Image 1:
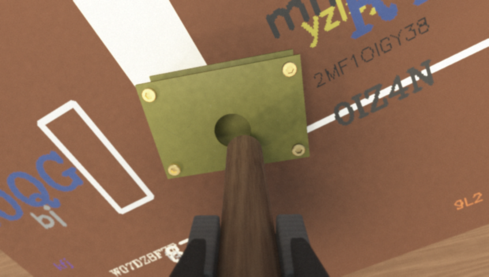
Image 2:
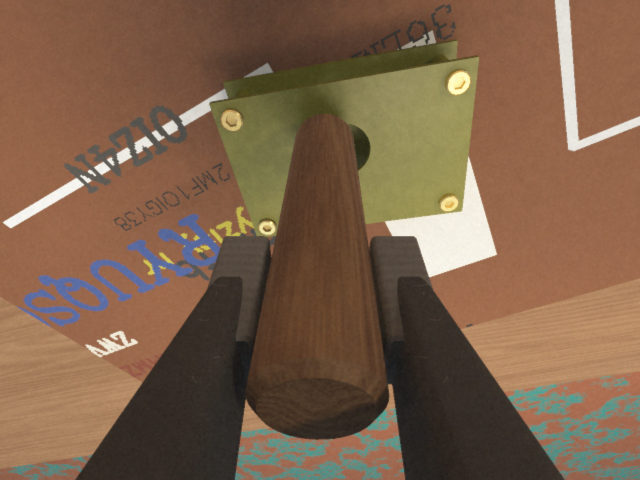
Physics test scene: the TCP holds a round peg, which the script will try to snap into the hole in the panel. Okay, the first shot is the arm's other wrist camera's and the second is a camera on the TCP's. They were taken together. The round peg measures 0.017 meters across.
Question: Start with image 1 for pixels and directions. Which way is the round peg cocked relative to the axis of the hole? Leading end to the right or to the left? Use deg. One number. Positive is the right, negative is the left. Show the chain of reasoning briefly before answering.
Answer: Leading end at [244, 149]
50 mm back along its center line: [247, 225]
If it were straight, that would be at [243, 219]
The difference has a component of 3.8 px to the right
At about 3.13 px/mm, that's 3.8 / 3.13 = 1.2 mm
Its rear end leans asin(1.2 / 50) = 1° that way, so its leading end points to the left
Answer: -1
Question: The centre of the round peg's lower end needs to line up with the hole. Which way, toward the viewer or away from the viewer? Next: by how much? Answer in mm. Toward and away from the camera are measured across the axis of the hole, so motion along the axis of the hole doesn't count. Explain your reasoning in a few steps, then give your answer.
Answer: Image 1: leading end at [244, 149], hole at [232, 131]
Image 2: leading end at [324, 141], hole at [341, 150]
Let g be the gap along the axis, d the offset away from image 1's camera, and s the offset to the right in image 1
s ≈ 6.2 mm
In image 1 it looks 8.3 mm out along the axis: 0.39 g + 0.92 d - 0.05 s = 8.3
In image 2 it looks -3.4 mm out along the axis: 0.44 g - 0.88 d - 0.18 s = -3.4
Solving: g = 7.3 mm, d = 6.3 mm
Answer: Toward, 6.3 mm
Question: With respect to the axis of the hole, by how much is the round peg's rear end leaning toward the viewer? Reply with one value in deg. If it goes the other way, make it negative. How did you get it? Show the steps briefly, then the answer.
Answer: Leading end at [244, 149]
50 mm back along its center line: [247, 225]
If it were straight, that would be at [243, 219]
The difference has a component of 5.7 px away from the viewer
At about 2.46 px/mm, that's 5.7 / 2.46 = 2.3 mm
Its rear end leans asin(2.3 / 50) = 3° that way, so its leading end points toward the viewer
Answer: -3
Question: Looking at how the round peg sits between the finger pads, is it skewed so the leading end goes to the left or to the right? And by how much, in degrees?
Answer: Left, 1°
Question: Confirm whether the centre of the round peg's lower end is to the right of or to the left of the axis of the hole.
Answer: Right
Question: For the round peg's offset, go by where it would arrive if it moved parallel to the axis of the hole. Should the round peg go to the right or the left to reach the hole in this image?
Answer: The left
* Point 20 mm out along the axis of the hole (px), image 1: [230, 148]
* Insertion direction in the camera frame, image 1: [0.00, -0.41, 0.91]
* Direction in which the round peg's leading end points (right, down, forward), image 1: [-0.02, -0.45, 0.89]
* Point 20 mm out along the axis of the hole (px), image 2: [345, 183]
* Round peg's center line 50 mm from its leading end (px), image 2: [321, 247]
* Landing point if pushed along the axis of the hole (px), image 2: [324, 130]
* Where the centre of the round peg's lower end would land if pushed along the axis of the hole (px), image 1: [244, 143]
